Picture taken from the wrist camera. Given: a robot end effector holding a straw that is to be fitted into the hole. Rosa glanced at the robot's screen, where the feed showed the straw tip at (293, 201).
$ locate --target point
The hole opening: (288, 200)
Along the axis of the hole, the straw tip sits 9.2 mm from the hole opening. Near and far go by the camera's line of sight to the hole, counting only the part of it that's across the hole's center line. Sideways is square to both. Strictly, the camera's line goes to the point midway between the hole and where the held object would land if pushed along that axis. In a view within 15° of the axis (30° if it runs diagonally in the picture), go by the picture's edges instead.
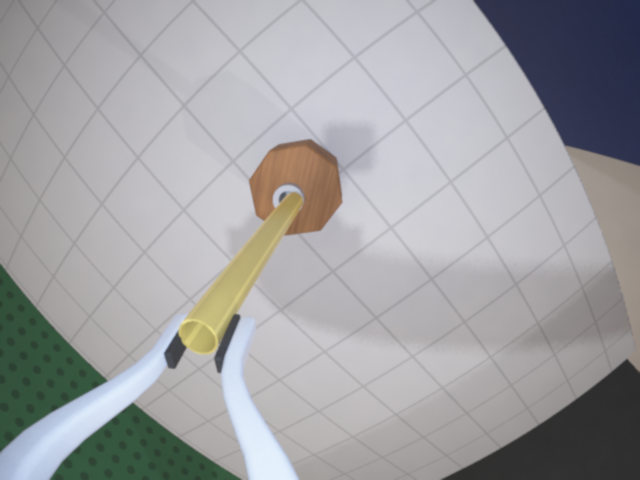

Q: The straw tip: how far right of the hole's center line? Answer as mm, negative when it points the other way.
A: 3
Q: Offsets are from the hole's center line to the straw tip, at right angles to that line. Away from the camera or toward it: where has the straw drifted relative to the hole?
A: Toward it
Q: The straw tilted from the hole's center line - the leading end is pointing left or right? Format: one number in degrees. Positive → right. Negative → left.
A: 4
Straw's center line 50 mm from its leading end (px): (273, 228)
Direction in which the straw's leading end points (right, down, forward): [0.08, -0.35, 0.94]
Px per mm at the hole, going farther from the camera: 1.6
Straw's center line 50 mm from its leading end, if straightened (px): (281, 229)
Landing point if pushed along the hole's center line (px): (295, 197)
